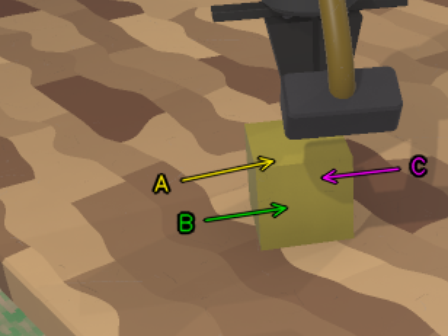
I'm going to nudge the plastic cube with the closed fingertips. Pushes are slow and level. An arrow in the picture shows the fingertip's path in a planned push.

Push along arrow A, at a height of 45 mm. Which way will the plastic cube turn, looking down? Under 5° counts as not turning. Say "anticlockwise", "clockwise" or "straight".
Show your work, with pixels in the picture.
The push goes from [182, 180] to [272, 161].
In the picture, it goes mostly right.
The center of mass is at [298, 180]. Projected to the push's height, it's at [297, 155].
The push's line passes through the center of mass.
Pushing right, through the center of mass, slides it with almost no turn.
Answer: straight
